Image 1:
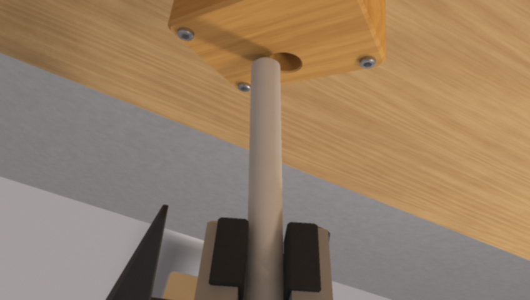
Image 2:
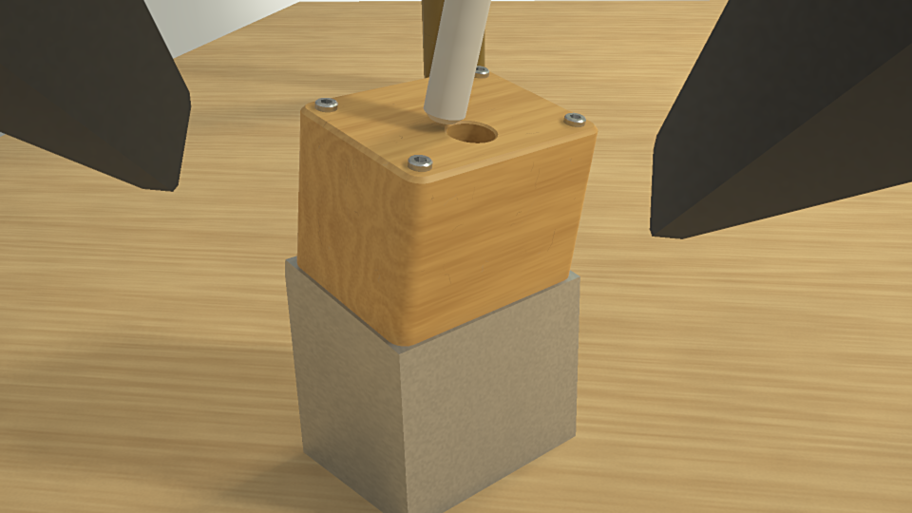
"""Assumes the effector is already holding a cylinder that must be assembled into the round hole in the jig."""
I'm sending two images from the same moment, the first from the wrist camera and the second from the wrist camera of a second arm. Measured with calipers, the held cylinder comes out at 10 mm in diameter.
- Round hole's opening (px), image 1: [284, 63]
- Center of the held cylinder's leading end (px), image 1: [265, 62]
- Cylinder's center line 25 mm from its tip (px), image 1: [265, 128]
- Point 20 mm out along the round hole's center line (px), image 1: [279, 114]
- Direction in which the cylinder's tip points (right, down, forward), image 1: [0.00, -0.92, 0.38]
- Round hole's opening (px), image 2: [471, 131]
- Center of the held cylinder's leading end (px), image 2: [442, 119]
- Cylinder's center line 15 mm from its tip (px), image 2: [456, 56]
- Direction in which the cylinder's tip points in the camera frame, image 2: [-0.20, 0.87, 0.45]
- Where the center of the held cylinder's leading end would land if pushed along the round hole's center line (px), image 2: [442, 127]
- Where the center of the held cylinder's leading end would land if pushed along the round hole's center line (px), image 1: [266, 57]
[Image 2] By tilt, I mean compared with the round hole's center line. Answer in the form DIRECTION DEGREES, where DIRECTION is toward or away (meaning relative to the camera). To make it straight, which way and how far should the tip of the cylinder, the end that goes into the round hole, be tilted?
away 4.2
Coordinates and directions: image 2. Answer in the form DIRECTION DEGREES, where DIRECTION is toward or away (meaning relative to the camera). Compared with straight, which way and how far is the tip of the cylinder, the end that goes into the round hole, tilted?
toward 4.2
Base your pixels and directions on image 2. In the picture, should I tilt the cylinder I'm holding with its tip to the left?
No
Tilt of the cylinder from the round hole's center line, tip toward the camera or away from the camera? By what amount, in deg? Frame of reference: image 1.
3.0° away
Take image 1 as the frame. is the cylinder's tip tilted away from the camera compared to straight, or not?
yes
